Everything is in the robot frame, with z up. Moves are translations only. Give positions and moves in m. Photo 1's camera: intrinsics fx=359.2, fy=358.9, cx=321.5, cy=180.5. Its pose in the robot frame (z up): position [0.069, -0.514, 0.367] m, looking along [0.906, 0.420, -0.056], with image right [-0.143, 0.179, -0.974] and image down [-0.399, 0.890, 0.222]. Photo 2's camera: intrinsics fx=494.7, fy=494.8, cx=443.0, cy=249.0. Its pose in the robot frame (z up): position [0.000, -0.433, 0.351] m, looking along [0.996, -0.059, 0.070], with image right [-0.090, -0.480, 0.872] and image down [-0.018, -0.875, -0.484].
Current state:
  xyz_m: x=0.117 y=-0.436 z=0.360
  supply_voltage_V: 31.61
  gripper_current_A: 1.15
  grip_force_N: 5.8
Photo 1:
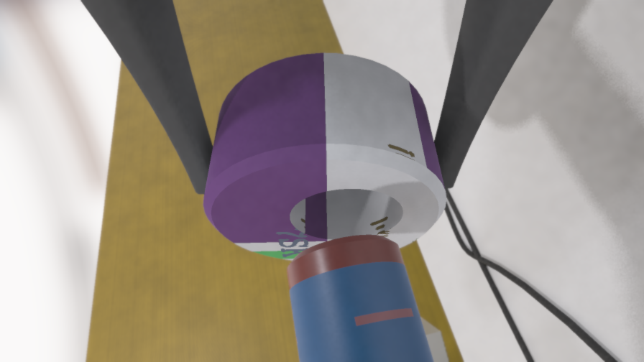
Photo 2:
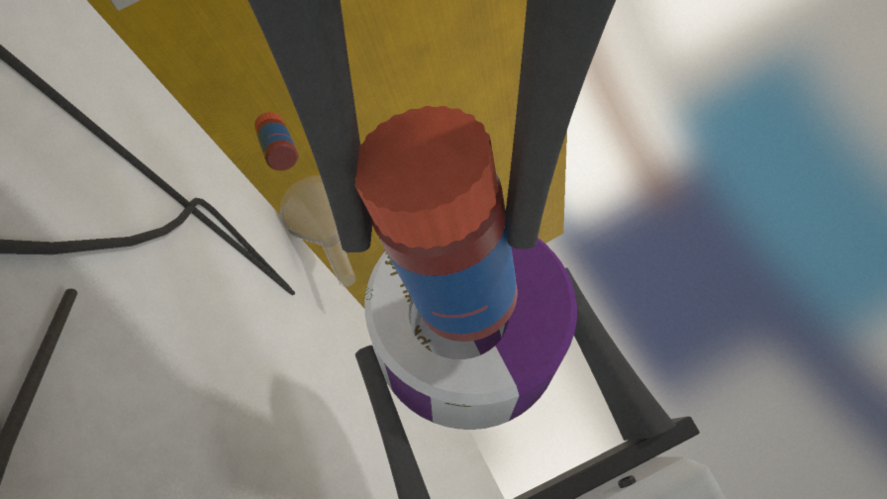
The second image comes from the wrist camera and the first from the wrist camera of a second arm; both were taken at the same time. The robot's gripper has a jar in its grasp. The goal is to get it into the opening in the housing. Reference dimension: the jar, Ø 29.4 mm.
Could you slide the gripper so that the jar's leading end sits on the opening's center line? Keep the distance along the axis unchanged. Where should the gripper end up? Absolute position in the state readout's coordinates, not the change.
x=0.118 y=-0.434 z=0.358
